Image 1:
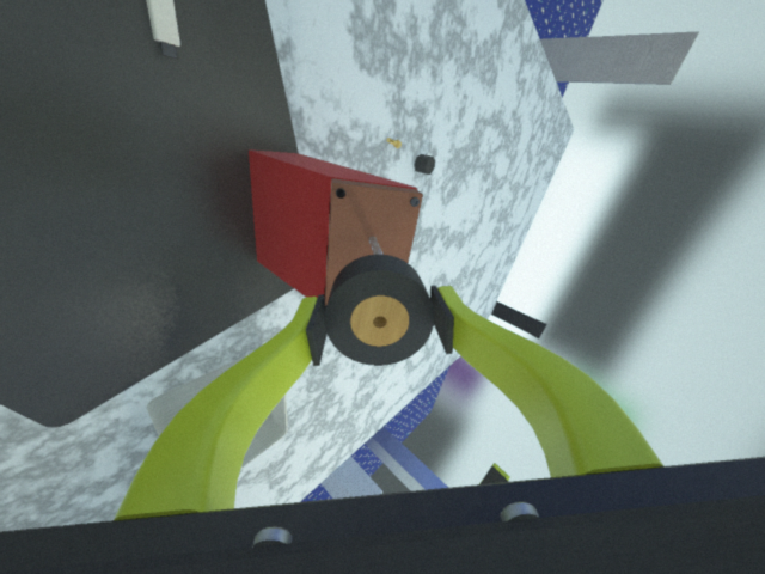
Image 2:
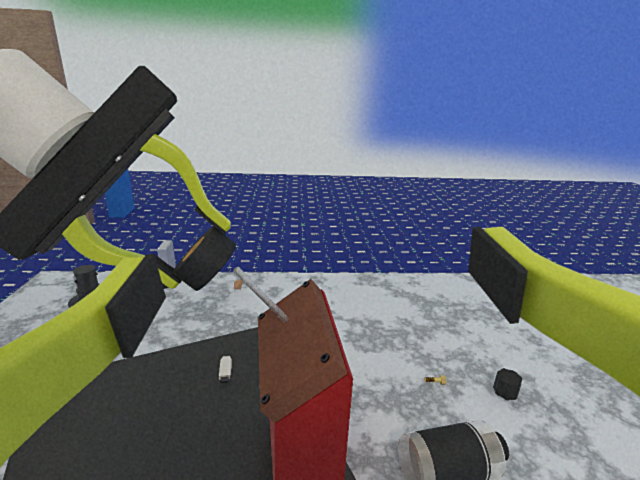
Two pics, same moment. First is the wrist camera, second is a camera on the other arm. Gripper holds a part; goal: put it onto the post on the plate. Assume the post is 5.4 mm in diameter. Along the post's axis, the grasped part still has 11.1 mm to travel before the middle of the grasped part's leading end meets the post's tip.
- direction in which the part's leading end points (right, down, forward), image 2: [0.70, 0.64, 0.30]
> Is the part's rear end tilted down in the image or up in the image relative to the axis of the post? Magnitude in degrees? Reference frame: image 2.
down, 6 deg
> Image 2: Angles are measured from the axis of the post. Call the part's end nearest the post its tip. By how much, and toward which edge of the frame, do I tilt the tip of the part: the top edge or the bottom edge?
6° toward the bottom edge
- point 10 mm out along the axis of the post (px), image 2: (226,259)
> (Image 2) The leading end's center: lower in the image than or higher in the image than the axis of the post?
lower
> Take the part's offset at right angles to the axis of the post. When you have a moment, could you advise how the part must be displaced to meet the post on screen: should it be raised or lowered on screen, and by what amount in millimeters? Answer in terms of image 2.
Raised, 8.8 mm
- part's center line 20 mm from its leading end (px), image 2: (194,249)
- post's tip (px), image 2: (235,268)
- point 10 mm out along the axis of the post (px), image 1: (395,293)
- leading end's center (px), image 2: (216,267)
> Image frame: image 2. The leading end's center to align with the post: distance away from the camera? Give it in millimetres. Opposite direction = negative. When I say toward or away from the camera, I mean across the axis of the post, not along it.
-0.7
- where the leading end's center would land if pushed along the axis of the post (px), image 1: (374,286)
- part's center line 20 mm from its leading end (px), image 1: (379,320)
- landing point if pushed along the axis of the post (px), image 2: (226,277)
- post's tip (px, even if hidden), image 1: (391,283)
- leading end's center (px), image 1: (378,298)
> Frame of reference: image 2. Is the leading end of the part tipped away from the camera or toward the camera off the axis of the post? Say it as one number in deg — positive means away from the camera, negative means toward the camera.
-8
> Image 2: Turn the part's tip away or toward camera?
away
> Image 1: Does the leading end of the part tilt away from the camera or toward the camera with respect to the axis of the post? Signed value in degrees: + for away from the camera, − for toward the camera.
9
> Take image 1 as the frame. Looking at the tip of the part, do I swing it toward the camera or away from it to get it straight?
Toward
